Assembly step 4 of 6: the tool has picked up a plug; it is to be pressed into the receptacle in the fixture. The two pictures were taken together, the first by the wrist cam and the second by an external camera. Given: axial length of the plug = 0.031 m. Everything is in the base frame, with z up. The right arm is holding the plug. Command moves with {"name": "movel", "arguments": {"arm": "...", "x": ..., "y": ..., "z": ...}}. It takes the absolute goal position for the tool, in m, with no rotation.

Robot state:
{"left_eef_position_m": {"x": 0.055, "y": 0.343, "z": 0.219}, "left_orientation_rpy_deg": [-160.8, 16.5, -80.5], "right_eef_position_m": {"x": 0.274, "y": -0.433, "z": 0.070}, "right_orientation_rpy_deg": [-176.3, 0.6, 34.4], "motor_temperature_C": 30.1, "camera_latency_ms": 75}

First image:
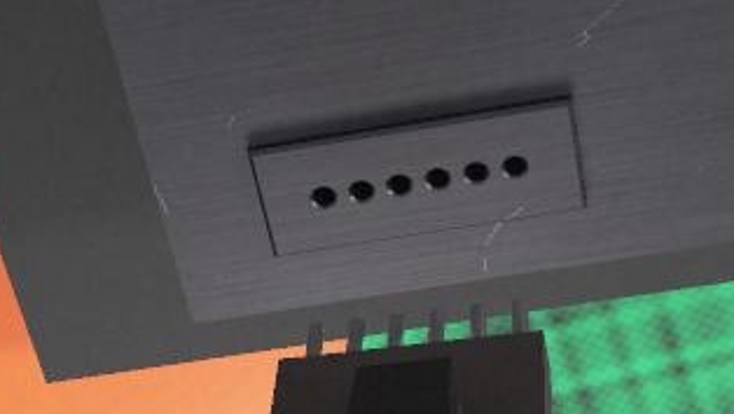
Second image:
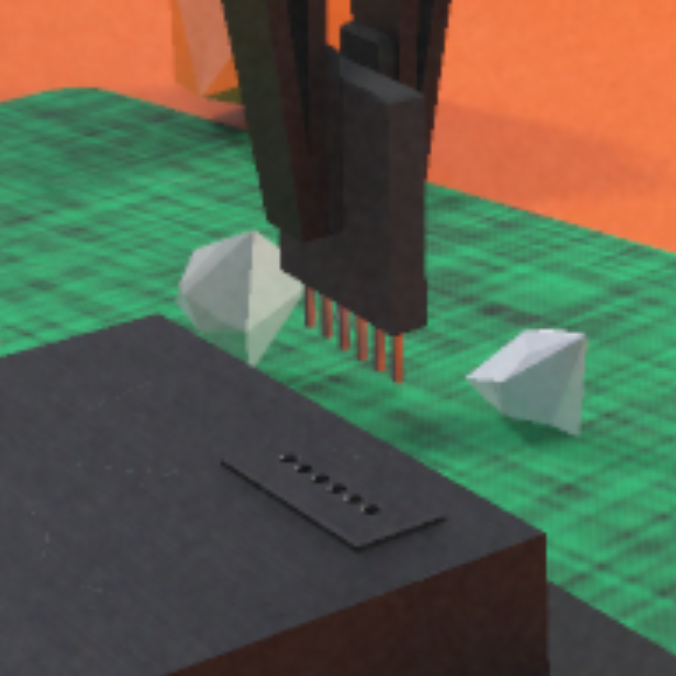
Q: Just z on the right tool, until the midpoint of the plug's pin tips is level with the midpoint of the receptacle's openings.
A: {"name": "movel", "arguments": {"arm": "right", "x": 0.274, "y": -0.433, "z": 0.055}}
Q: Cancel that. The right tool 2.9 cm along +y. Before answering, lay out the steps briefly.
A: Now at {"x": 0.274, "y": -0.433, "z": 0.070}
Move by {"x": 0.000, "y": 0.029, "z": 0.000}
x: 0.274 + 0.000 = 0.274
y: -0.433 + 0.029 = -0.404
z: 0.070 + 0.000 = 0.070
Answer: {"name": "movel", "arguments": {"arm": "right", "x": 0.274, "y": -0.404, "z": 0.070}}
